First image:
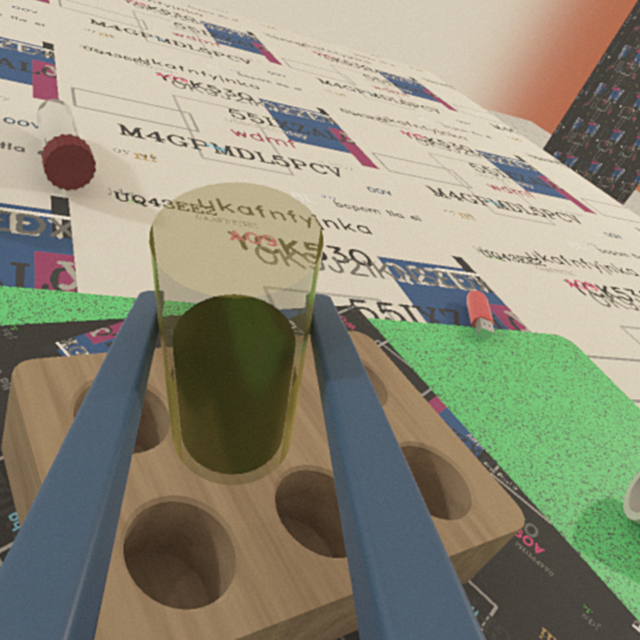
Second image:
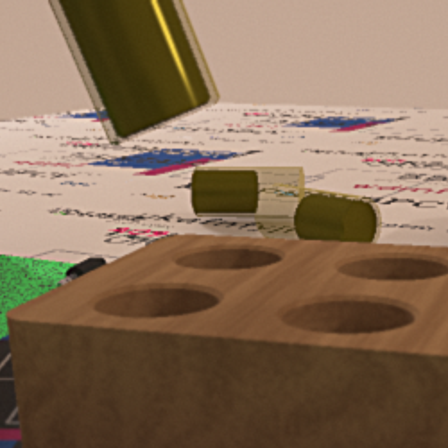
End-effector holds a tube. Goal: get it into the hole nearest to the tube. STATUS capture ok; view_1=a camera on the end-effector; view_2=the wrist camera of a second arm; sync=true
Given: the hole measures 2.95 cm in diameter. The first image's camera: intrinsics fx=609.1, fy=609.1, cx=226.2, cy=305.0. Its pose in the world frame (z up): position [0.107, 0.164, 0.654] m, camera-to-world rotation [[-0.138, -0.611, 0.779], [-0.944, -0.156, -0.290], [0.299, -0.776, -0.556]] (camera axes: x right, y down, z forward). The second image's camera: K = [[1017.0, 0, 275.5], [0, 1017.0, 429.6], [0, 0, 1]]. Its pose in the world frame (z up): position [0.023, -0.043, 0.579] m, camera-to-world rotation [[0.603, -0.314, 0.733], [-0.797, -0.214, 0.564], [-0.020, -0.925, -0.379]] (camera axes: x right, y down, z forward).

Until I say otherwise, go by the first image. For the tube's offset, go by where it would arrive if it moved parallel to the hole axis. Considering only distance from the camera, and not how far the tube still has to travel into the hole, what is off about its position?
It is too far from the camera
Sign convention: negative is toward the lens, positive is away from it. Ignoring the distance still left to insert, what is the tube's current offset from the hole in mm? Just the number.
5.4
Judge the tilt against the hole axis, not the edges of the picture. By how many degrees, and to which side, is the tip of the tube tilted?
12° to the right
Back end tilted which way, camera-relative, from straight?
Toward the camera.
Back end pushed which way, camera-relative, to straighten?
Away from the camera.
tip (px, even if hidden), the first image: (232, 431)
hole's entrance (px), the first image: (181, 549)
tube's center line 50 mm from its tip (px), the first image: (235, 271)
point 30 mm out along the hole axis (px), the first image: (216, 475)
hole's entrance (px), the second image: (156, 299)
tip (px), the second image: (166, 124)
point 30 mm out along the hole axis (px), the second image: (147, 168)
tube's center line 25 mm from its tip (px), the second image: (120, 12)
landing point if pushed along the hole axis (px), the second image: (176, 295)
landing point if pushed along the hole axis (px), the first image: (186, 530)
